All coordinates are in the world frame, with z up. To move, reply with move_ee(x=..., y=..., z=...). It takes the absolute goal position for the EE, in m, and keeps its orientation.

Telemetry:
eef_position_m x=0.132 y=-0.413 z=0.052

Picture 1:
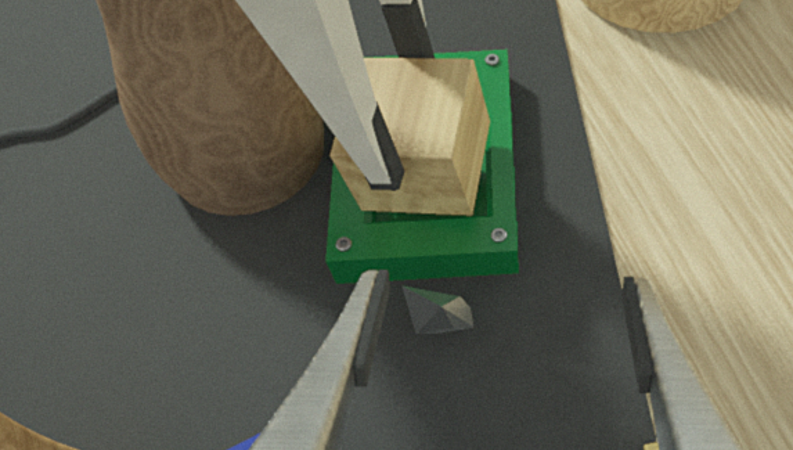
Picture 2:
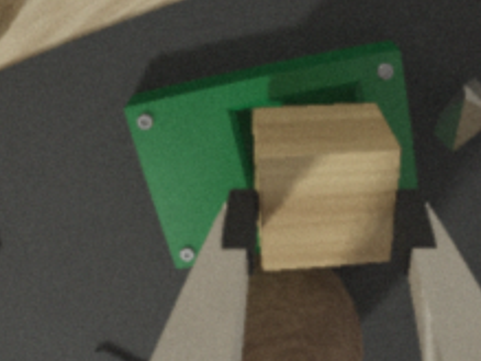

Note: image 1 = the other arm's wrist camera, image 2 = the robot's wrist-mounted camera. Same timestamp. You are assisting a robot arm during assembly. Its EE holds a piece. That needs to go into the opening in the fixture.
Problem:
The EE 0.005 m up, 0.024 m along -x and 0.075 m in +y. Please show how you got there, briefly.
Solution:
Now at x=0.132 y=-0.413 z=0.052
Move by x=-0.024 y=0.075 z=0.005
x: 0.132 - 0.024 = 0.108
y: -0.413 + 0.075 = -0.338
z: 0.052 + 0.005 = 0.057
Answer: move_ee(x=0.108, y=-0.338, z=0.057)
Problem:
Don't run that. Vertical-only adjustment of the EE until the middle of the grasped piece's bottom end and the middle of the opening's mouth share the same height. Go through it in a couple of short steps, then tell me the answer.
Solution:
Now at x=0.132 y=-0.413 z=0.052
Move by x=0.000 y=0.000 z=-0.004
x: 0.132 + 0.000 = 0.132
y: -0.413 + 0.000 = -0.413
z: 0.052 - 0.004 = 0.048
Answer: move_ee(x=0.132, y=-0.413, z=0.048)
